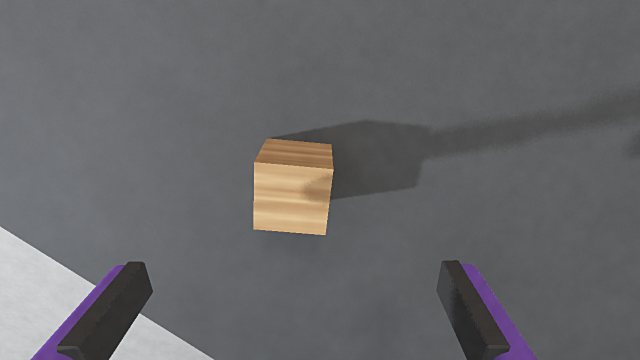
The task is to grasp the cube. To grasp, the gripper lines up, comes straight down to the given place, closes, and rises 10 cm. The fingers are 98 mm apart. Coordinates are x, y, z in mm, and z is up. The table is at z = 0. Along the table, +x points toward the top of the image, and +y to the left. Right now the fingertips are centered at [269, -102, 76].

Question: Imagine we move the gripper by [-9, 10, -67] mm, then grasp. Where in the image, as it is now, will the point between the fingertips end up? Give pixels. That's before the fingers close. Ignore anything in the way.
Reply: [286, 203]

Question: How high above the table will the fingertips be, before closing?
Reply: 9 mm

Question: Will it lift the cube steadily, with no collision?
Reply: Yes.
